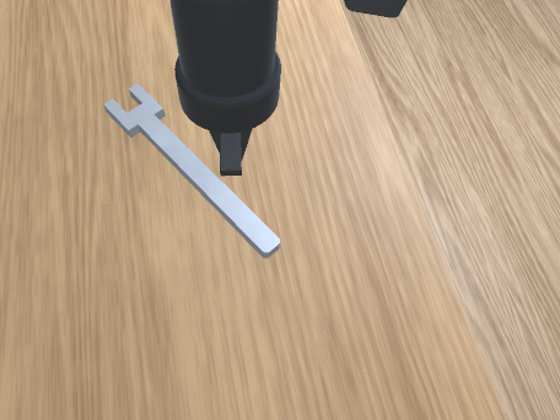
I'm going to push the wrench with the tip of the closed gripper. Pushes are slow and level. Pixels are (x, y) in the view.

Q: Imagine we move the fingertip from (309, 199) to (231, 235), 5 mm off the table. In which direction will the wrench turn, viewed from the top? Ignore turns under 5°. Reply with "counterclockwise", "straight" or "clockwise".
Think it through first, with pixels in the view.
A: In the view, it goes mostly left.
The center of mass is at (184, 160).
The push's line passes below the center of mass.
Pushing left, below the center of mass, turns it clockwise.
Answer: clockwise
